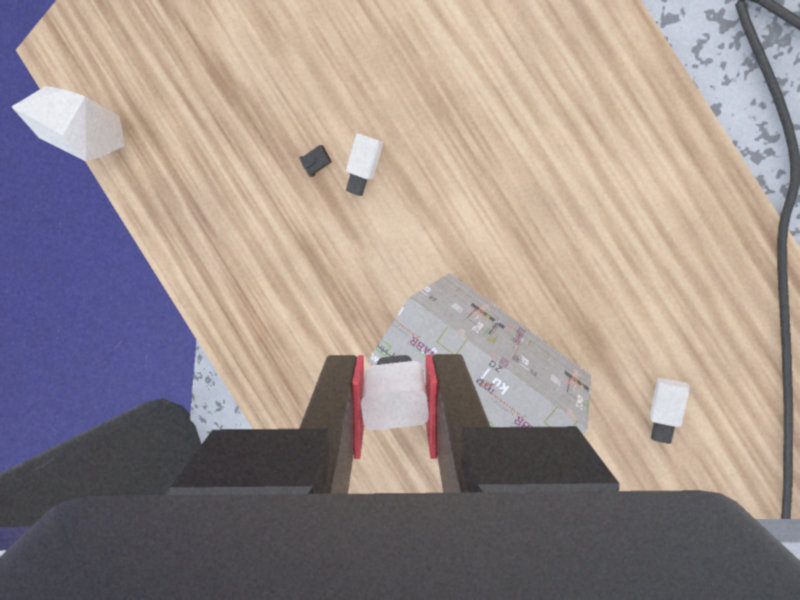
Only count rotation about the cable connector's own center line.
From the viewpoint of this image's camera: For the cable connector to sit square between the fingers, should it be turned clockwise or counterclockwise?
clockwise
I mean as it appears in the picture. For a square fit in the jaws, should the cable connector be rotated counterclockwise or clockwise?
clockwise
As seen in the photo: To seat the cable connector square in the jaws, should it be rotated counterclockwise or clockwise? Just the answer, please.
clockwise
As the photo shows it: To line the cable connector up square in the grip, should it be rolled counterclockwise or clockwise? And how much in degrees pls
clockwise, 6 degrees
